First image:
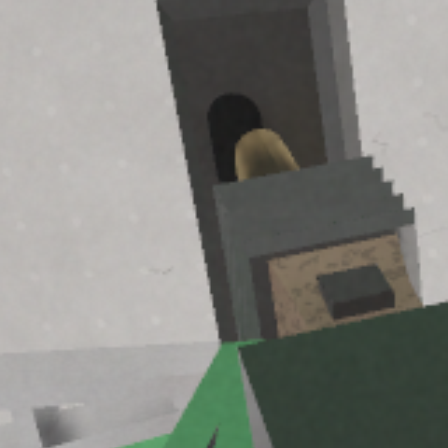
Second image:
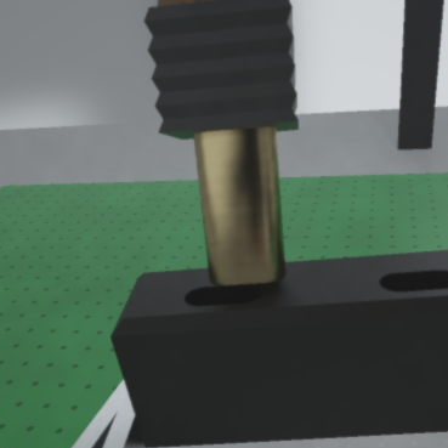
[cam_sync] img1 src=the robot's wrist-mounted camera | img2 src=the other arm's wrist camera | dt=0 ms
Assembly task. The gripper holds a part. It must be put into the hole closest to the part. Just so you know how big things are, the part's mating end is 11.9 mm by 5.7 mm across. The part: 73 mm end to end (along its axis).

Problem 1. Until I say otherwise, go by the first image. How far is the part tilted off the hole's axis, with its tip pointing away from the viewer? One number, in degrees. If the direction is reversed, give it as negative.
7
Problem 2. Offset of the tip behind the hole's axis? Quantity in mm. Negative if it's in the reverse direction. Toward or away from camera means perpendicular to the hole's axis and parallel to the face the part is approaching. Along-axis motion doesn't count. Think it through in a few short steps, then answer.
The first image: tip at [263, 178], hole at [238, 145]
The second image: tip at [247, 280], hole at [223, 294]
Let g be the gap along the axis, d the offset away from the first image's camera, and s the offset to the right in the first image
s ≈ 3.6 mm
In the first image it looks 2.5 mm out along the axis: 0.39 g + 0.92 d - 0.03 s = 2.5
In the second image it looks 1.6 mm out along the axis: 0.87 g - 0.27 d + 0.4 s = 1.6
Solving: g = 0.9 mm, d = 2.4 mm
Final answer: 2.4
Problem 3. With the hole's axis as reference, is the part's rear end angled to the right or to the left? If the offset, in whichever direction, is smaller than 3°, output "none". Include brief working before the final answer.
Tip at [263, 178]
50 mm back along its center line: [388, 416]
If it were straight, that would be at [189, 443]
The difference has a component of 181.6 px to the right
At about 13.36 px/mm, that's 181.6 / 13.36 = 13.6 mm
Its rear end leans asin(13.6 / 50) = 16° that way, so its tip points to the left
Final answer: right
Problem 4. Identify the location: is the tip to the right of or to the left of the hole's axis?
right
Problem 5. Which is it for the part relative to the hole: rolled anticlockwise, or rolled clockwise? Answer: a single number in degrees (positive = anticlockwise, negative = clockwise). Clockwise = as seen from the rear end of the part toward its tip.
-1
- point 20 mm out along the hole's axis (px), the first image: [211, 222]
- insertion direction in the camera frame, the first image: [0.05, -0.47, 0.88]
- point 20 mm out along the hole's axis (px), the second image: [202, 162]
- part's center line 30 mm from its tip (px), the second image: [228, 66]
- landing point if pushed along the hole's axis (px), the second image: [248, 285]
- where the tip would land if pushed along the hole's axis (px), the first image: [264, 174]
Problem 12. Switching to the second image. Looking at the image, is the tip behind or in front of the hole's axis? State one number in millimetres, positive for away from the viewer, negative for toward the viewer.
1.8
